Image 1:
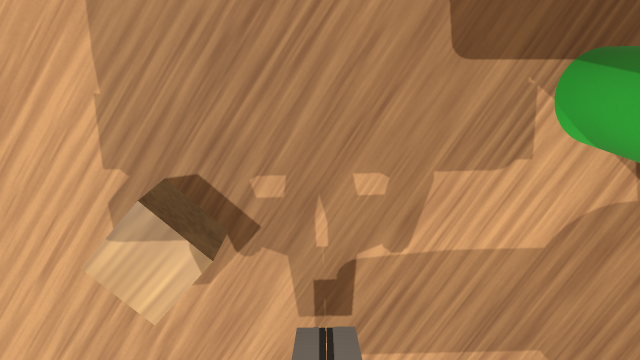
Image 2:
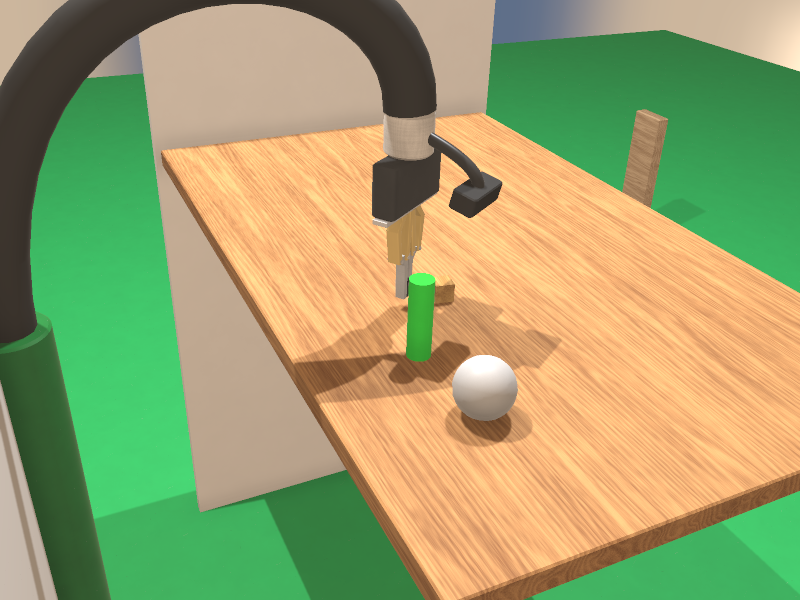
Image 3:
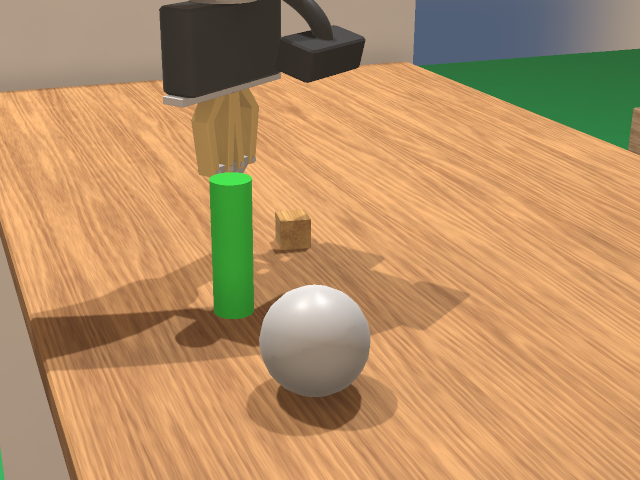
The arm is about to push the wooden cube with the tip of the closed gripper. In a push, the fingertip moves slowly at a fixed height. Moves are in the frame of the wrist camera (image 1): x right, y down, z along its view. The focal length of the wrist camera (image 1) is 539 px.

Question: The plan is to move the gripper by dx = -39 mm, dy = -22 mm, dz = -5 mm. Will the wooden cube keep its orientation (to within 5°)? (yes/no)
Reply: yes

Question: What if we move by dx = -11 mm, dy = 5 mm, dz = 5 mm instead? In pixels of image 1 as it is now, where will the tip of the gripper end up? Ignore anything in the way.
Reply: (287, 358)
